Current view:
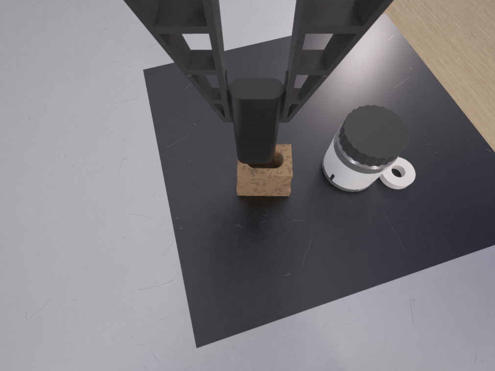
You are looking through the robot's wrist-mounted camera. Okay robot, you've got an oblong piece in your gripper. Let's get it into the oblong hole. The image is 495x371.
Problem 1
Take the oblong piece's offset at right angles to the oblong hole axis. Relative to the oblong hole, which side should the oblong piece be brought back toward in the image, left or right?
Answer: Right
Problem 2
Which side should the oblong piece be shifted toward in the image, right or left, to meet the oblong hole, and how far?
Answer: Right, 7.0 mm
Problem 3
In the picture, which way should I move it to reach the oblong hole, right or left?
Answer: right
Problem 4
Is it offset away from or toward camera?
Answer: Toward
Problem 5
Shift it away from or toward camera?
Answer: Away
